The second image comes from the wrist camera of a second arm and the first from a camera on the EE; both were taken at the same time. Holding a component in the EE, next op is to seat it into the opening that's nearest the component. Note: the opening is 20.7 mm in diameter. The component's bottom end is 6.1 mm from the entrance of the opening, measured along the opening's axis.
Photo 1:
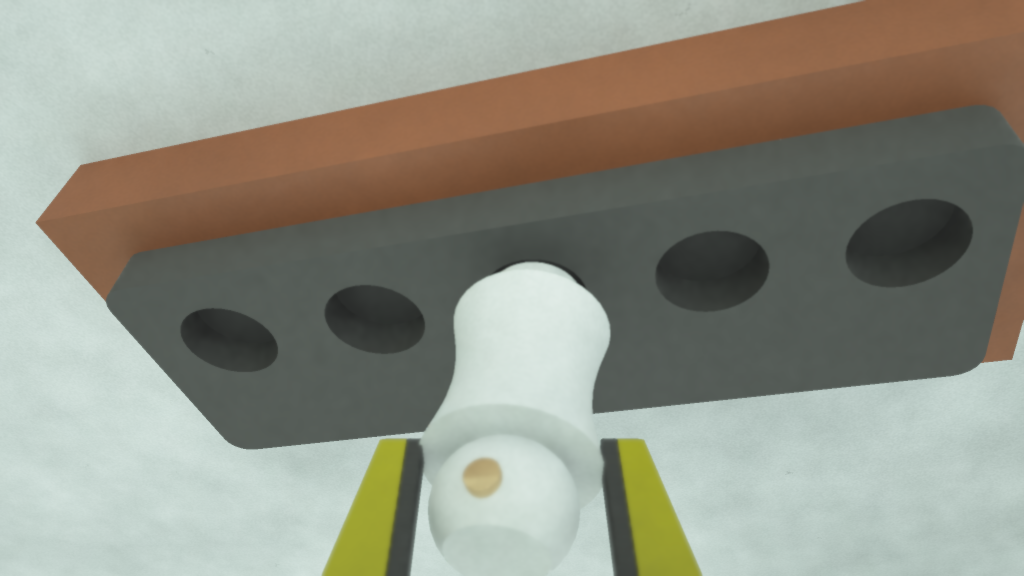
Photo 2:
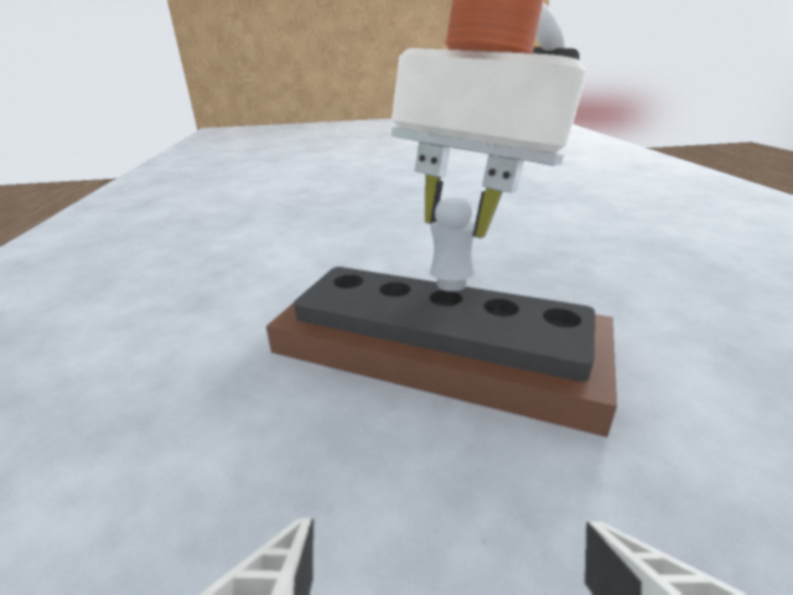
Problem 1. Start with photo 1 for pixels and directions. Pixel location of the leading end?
[535, 299]
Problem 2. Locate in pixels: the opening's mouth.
[534, 298]
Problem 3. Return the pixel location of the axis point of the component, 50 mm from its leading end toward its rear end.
[499, 540]
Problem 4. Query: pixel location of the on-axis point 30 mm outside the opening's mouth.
[527, 425]
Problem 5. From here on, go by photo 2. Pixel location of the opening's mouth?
[445, 297]
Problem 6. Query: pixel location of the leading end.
[451, 285]
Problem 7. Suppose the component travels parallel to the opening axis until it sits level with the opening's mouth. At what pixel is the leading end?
[451, 294]
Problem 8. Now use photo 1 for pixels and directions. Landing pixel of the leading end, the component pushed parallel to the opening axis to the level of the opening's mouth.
[537, 276]
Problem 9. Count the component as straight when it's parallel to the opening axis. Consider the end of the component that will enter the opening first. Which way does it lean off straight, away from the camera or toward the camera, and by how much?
Away from the camera, 5°
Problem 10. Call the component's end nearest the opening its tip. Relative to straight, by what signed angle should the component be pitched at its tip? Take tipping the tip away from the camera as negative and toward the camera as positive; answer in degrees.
+5°
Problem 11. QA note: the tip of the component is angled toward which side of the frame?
Right
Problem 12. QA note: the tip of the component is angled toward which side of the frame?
Right
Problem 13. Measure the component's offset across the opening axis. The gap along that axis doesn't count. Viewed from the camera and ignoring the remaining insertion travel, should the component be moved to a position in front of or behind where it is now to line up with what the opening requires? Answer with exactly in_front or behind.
behind
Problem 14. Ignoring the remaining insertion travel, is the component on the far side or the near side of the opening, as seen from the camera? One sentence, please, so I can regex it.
It is on the near side.
